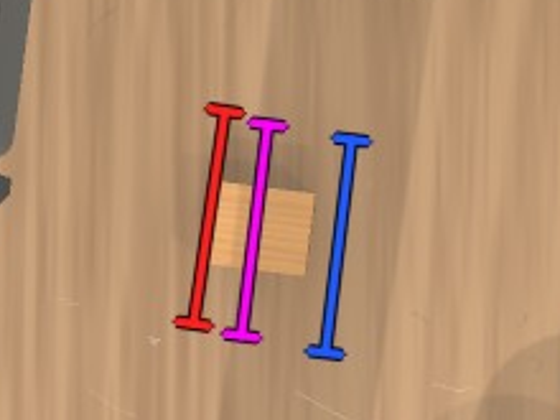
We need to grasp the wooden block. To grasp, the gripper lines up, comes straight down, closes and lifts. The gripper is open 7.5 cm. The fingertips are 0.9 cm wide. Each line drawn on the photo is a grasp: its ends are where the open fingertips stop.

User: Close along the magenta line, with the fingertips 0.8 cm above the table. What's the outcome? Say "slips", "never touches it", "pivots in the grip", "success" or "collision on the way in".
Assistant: success
